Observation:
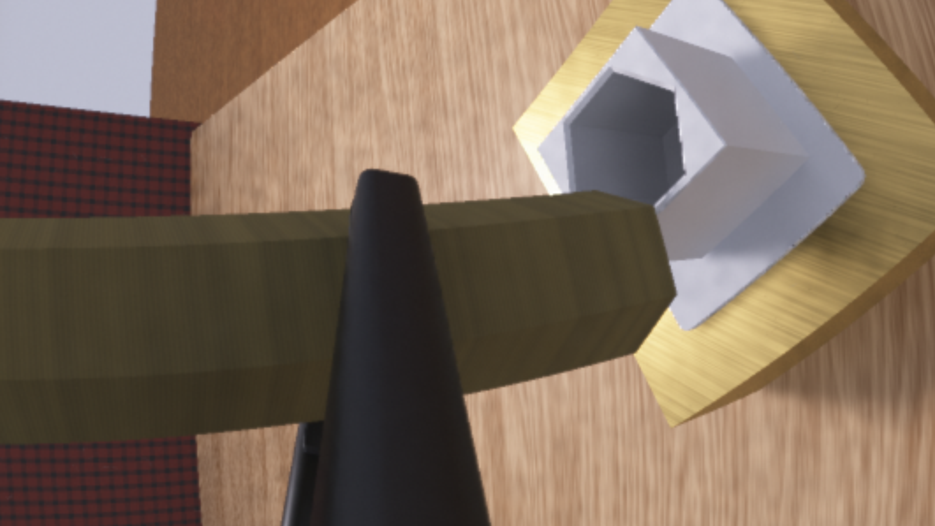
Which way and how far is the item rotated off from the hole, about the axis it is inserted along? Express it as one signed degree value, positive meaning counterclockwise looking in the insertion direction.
+11°
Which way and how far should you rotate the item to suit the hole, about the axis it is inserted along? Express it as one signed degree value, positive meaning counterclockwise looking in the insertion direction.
-11°
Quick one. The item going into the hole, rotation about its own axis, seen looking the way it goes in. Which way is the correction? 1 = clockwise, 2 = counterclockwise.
1
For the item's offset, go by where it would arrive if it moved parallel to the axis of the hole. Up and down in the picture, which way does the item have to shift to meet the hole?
Up
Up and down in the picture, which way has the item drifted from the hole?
Down
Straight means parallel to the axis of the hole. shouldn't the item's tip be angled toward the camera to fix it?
no
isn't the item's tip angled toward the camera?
yes
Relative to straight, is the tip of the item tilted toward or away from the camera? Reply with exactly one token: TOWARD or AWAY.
TOWARD
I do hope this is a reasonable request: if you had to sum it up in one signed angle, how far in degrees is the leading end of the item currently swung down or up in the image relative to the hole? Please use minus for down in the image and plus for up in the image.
+6°
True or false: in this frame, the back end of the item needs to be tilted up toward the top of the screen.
True
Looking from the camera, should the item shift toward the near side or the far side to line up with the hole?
Far side
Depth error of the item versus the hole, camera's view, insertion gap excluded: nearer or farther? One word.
nearer
